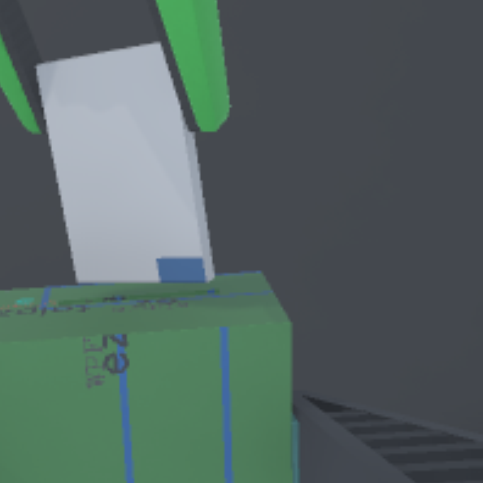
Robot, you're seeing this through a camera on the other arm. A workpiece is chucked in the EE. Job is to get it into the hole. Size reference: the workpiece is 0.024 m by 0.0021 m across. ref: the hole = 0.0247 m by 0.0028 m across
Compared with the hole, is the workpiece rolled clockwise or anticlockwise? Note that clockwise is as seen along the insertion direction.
clockwise

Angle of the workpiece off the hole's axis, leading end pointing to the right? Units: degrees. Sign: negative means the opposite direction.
6

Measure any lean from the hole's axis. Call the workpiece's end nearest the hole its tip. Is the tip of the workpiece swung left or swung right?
It's swung right.

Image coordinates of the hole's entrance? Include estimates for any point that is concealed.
[139, 297]

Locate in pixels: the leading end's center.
[143, 281]

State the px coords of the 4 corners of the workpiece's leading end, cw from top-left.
[77, 283], [86, 279], [215, 279], [206, 283]

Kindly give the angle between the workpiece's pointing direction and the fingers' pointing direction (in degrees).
21

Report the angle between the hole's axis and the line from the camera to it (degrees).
76

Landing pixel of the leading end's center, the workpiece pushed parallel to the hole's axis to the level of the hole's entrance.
[144, 304]
